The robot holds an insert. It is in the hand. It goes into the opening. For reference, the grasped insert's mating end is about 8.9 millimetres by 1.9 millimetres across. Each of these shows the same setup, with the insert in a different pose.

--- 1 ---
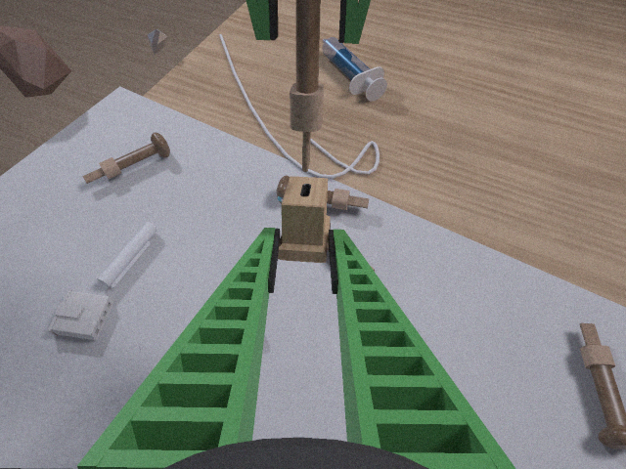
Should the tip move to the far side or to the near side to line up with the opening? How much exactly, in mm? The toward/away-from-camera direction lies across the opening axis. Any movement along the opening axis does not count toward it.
0.0 mm

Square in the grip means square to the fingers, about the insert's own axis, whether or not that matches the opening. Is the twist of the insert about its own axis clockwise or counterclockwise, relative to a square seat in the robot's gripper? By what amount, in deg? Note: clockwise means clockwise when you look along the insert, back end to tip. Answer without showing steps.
0 degrees

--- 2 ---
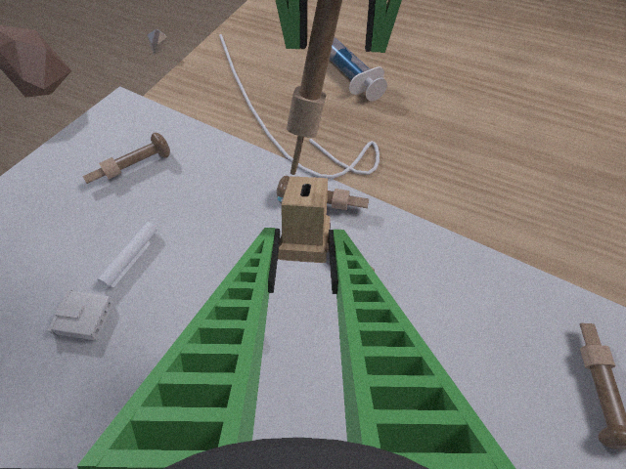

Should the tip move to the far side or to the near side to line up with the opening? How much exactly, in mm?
Near side, 0.4 mm

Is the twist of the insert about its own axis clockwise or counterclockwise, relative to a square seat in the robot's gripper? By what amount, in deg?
0 degrees

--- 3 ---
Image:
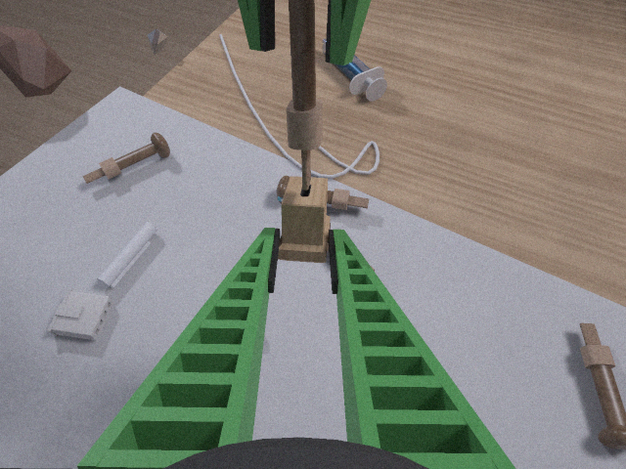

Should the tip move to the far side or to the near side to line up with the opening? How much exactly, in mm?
Far side, 7.6 mm

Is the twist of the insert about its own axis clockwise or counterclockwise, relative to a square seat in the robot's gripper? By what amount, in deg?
Counterclockwise, 24 degrees

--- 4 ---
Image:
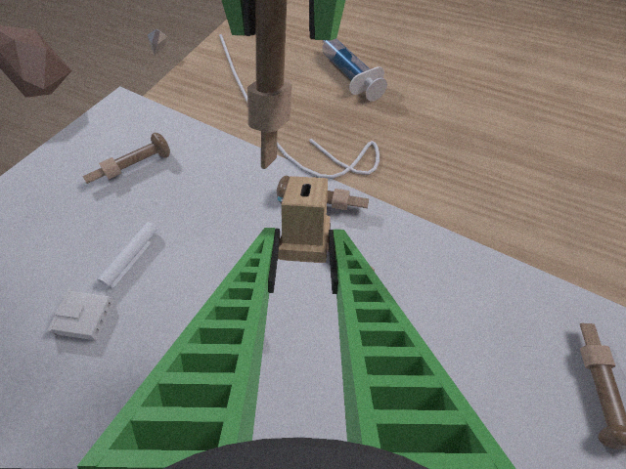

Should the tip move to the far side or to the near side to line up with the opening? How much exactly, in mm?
Far side, 2.6 mm

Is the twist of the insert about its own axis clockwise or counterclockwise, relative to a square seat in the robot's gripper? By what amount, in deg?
Clockwise, 1 degree

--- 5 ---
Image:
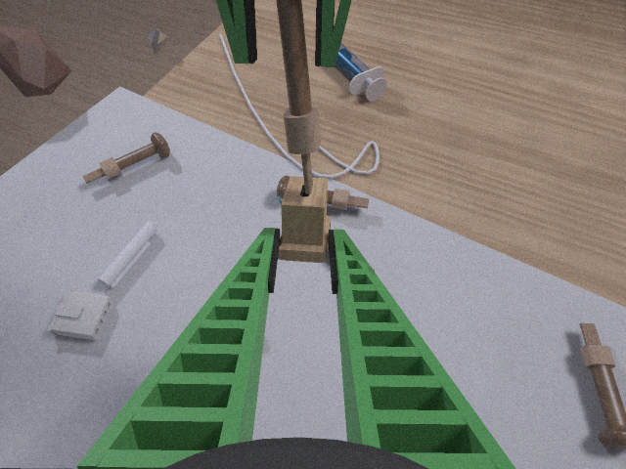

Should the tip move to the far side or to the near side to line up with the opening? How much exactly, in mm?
Far side, 5.9 mm

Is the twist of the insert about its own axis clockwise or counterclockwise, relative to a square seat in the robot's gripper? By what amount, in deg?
0 degrees

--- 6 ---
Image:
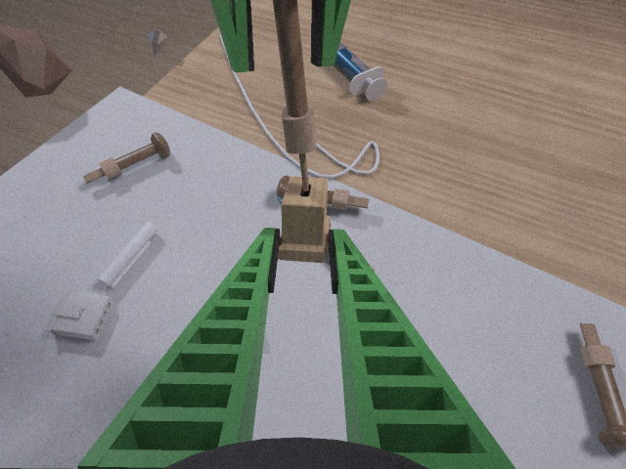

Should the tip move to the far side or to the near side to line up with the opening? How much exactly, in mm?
Far side, 0.2 mm

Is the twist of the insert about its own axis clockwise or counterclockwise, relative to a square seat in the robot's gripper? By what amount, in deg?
Clockwise, 21 degrees

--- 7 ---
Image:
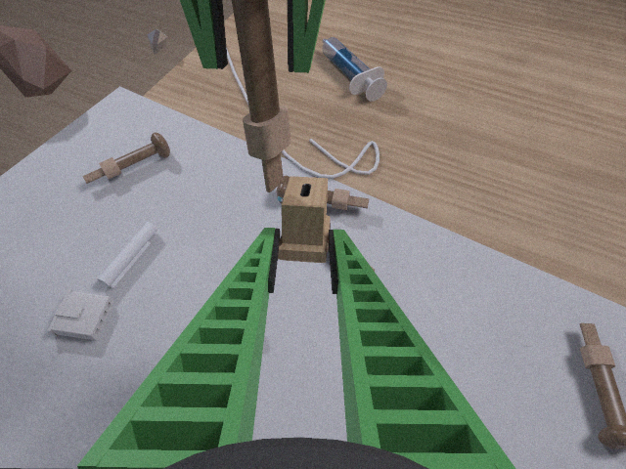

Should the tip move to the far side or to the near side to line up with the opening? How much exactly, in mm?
Far side, 3.6 mm

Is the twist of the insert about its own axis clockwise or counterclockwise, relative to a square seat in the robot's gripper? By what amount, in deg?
Clockwise, 26 degrees

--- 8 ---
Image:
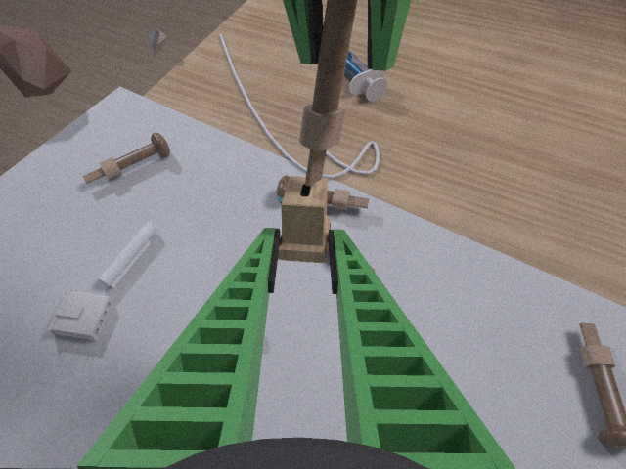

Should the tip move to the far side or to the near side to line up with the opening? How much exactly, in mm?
Near side, 0.8 mm

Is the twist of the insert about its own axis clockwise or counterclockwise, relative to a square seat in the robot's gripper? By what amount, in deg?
0 degrees
